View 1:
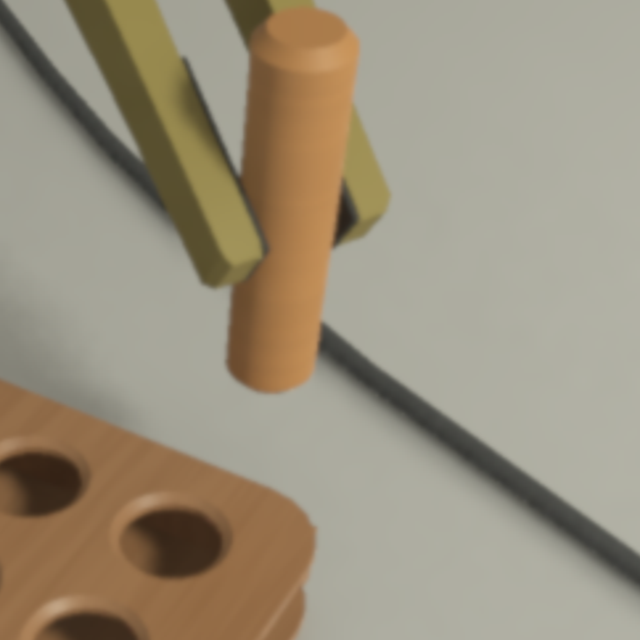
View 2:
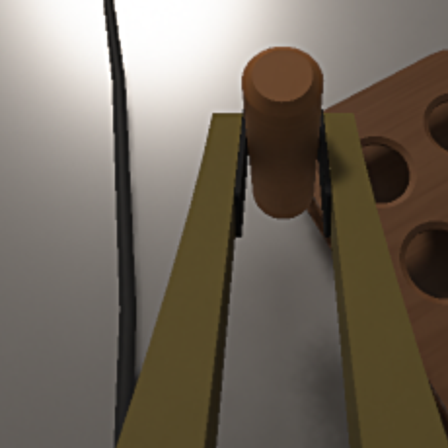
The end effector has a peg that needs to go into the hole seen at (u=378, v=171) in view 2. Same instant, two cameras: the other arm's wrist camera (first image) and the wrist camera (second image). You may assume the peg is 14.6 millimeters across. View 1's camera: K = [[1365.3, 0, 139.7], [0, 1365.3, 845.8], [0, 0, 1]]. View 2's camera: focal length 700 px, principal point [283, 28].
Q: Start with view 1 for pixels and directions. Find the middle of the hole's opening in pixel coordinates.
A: [171, 535]
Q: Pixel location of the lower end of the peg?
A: [268, 372]
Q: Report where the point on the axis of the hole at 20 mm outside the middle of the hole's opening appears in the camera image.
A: [175, 439]
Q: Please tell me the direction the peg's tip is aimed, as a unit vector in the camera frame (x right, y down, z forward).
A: [-0.01, 0.54, 0.84]
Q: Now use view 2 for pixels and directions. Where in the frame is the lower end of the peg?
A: [283, 192]
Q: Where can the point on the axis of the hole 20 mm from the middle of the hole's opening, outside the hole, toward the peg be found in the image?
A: [387, 137]
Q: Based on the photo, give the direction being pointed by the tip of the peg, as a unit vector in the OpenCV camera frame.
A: [0.00, 0.57, 0.82]
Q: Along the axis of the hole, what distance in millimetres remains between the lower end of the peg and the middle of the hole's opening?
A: 14.6 mm
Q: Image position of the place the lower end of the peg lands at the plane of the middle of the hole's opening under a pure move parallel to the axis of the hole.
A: [283, 213]
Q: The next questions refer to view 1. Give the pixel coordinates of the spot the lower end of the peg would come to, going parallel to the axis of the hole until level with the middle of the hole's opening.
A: [260, 442]
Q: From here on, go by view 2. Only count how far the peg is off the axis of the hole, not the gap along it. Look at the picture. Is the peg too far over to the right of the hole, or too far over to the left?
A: left
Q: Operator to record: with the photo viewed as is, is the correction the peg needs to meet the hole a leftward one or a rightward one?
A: Rightward
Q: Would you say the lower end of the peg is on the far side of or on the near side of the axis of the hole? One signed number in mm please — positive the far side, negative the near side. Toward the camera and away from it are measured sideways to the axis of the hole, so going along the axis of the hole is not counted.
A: -15.8
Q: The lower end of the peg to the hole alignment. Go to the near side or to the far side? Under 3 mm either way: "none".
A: far side
